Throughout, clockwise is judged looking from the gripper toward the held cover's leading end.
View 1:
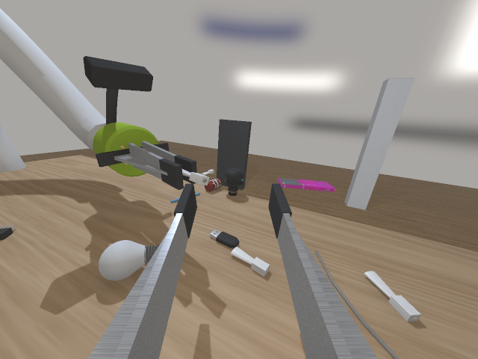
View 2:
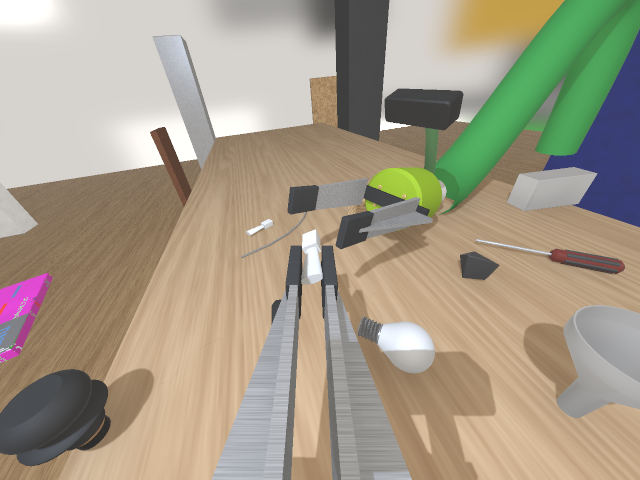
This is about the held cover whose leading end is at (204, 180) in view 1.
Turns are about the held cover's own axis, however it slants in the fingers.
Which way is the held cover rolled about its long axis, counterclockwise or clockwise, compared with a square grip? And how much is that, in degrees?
25 degrees counterclockwise
